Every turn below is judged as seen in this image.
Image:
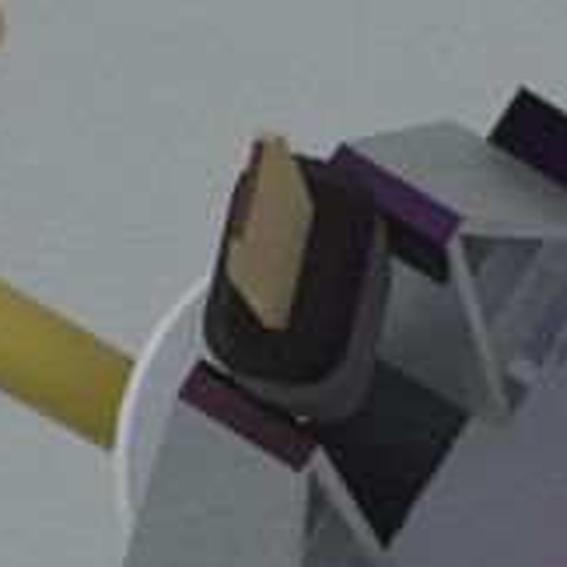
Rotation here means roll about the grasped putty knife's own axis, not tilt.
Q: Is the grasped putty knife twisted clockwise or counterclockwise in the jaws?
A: Counterclockwise
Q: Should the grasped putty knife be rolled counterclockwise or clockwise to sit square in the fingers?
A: Clockwise
